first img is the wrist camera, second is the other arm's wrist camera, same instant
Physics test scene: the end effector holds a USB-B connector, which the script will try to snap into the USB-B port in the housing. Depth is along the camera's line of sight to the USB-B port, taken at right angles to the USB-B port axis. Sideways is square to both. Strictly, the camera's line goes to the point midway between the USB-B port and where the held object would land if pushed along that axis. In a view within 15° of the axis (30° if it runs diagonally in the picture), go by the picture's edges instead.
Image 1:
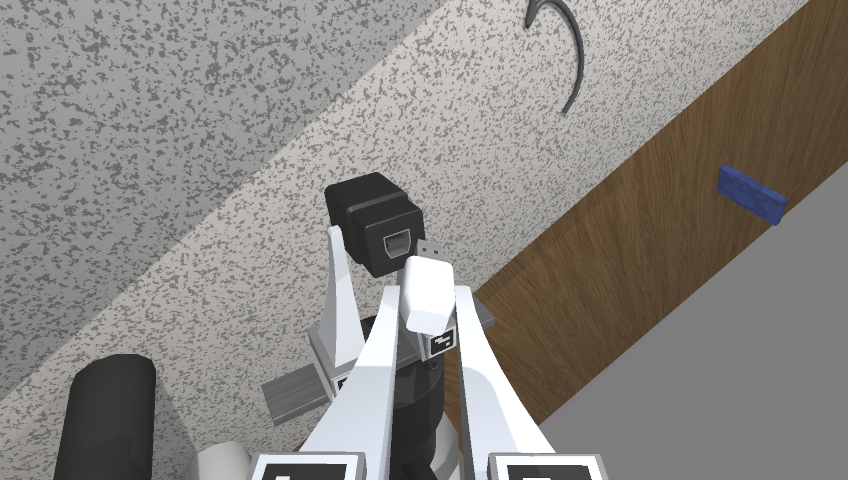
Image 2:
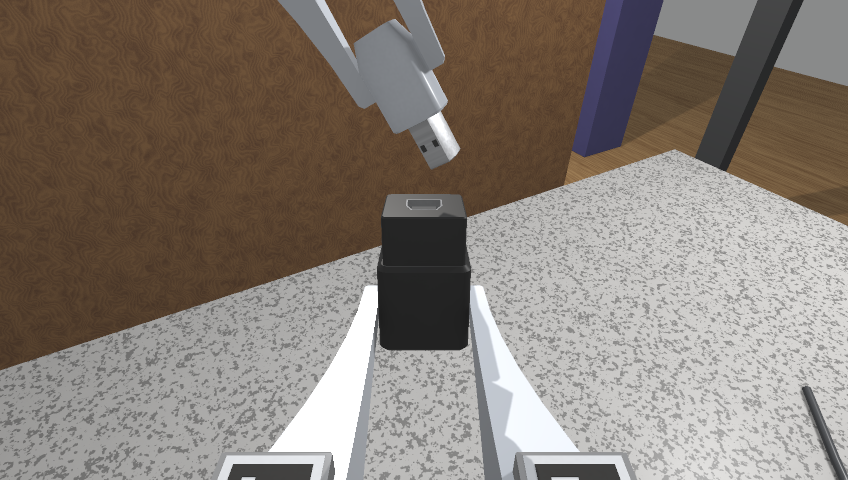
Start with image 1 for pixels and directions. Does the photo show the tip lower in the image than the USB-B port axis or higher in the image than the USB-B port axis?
higher
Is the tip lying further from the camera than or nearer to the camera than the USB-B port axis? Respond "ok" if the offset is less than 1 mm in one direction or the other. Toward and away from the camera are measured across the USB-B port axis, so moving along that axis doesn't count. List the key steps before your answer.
Image 1: tip at (427, 250), USB-B port at (398, 244)
Image 2: tip at (444, 160), USB-B port at (424, 204)
Let g be the gap along the axis, d the offset away from image 1's camera, and s the offset downward in image 1
s ≈ -5.0 mm
In image 1 it looks 8.2 mm out along the axis: 0.6 g + 0.8 d + 0.02 s = 8.2
In image 2 it looks 11.4 mm out along the axis: 0.95 g - 0.25 d - 0.16 s = 11.4
Solving: g = 11.6 mm, d = 1.7 mm
Final answer: further
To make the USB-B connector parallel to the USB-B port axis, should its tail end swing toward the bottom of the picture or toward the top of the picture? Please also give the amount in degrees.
up, 24 degrees
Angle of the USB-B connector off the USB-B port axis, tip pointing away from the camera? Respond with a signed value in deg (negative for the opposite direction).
16
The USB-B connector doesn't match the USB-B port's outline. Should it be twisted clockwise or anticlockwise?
anticlockwise
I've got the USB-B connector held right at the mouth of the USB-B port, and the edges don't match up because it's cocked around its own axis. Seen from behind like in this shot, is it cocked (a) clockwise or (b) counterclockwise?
a
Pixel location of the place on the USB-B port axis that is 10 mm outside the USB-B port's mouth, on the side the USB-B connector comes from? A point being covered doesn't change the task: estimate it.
(411, 257)
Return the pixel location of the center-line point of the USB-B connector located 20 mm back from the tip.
(427, 288)
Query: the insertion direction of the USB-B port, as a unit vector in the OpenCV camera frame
[-0.47, -0.41, 0.78]
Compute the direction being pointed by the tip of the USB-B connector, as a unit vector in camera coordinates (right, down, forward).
[0.01, -0.52, 0.86]
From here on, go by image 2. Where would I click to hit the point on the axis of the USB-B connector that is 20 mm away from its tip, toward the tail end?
(405, 89)
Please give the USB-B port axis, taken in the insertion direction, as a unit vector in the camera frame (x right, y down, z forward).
[0.00, 0.93, 0.37]
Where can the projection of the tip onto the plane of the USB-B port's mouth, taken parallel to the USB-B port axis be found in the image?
(443, 203)
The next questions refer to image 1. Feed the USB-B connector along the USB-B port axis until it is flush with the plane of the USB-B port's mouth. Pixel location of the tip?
(411, 236)
